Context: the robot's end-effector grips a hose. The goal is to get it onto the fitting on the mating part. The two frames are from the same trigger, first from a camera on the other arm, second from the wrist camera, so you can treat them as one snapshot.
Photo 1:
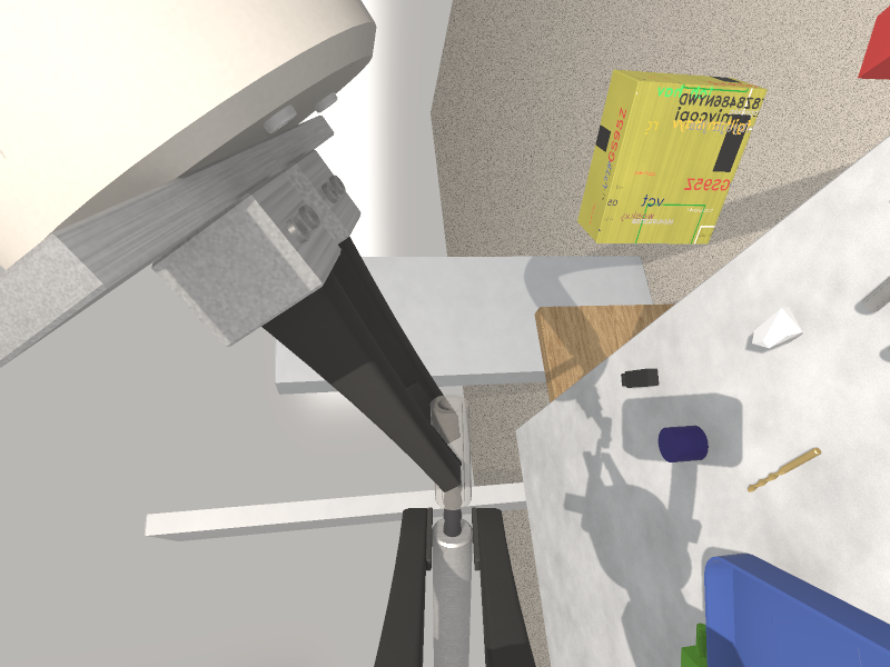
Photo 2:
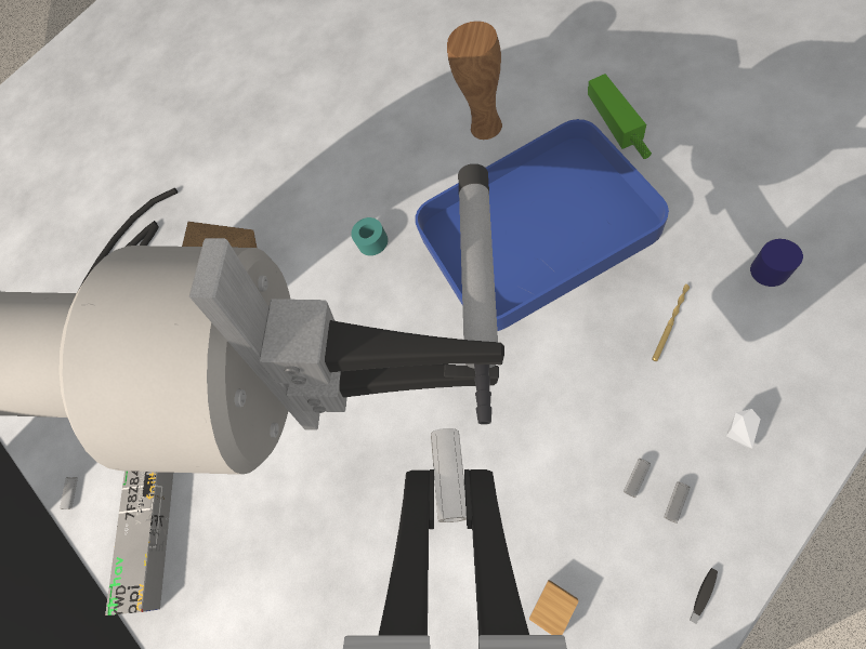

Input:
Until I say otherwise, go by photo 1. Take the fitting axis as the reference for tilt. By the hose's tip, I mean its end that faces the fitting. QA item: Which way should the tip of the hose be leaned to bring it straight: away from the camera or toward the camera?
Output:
The tip should be leaned 4° away from the camera.
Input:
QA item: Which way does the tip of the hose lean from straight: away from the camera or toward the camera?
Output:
The tip leans 4° toward the camera.
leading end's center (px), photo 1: [453, 498]
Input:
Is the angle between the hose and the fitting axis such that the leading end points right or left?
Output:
right
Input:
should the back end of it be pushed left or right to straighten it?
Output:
right
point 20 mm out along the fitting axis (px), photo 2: [487, 490]
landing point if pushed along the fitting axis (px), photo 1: [453, 508]
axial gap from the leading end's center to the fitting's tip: 2.9 mm
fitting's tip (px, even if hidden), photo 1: [452, 473]
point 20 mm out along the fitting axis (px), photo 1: [453, 408]
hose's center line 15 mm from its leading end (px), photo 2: [449, 482]
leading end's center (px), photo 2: [444, 432]
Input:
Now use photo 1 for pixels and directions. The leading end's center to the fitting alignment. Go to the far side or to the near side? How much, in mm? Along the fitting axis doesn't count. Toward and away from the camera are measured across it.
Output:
12.2 mm to the far side
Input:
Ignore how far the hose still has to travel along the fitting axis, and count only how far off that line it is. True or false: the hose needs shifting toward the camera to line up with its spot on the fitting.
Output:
False
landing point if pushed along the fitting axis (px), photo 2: [444, 423]
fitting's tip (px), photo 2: [484, 422]
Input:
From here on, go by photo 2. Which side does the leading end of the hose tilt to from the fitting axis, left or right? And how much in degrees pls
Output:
5 degrees left
